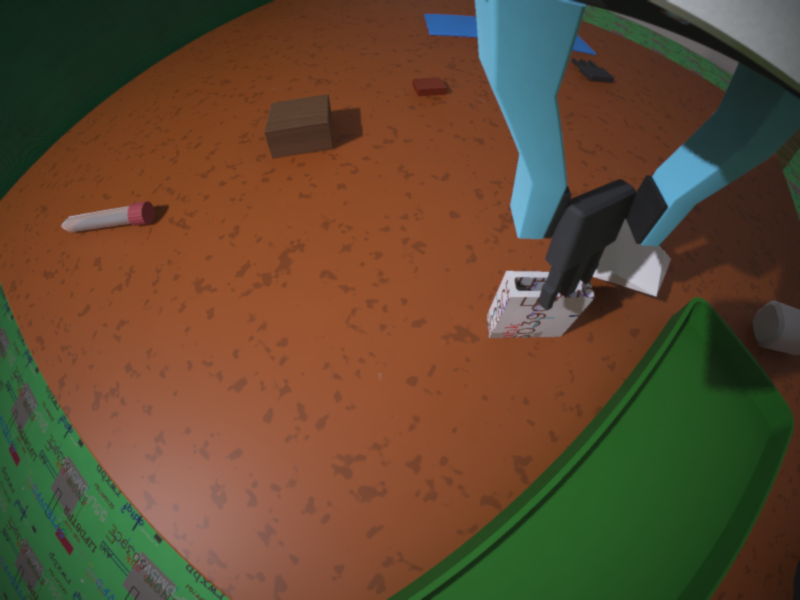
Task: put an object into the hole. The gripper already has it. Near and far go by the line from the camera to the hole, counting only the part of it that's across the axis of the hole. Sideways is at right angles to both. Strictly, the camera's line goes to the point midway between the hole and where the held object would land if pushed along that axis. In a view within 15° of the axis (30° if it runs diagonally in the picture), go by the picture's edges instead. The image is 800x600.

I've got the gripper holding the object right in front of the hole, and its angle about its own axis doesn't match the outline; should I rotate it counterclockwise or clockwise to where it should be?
Rotate it 31.9° clockwise.
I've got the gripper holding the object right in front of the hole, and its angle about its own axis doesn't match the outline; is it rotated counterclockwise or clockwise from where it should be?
It's rotated 31.9° counterclockwise from where it should be.
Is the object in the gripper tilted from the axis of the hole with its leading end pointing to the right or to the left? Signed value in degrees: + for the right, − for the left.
8.6
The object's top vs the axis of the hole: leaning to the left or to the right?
left
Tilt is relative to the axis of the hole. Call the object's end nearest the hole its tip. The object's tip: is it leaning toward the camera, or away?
toward
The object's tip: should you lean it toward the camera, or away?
away
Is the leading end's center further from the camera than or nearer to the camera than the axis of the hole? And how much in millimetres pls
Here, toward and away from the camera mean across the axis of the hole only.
6 mm nearer
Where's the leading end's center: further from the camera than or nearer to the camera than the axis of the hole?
nearer
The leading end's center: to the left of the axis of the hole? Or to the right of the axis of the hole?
right
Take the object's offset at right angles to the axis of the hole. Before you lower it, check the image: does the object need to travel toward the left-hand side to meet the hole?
Yes
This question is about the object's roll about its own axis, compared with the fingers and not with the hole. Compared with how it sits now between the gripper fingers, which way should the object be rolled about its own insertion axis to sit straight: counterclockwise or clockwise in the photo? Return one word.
clockwise
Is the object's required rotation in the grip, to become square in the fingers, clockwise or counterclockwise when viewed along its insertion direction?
Clockwise
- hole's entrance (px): [551, 284]
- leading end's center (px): [565, 291]
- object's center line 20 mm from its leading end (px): [584, 246]
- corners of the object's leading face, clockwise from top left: [537, 302], [581, 274], [590, 282], [546, 311]
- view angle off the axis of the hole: 38.5°
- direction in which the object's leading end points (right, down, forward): [0.01, 0.66, 0.75]
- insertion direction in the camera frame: [0.00, 0.49, 0.87]
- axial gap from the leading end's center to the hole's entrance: 8 mm
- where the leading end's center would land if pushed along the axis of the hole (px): [557, 303]
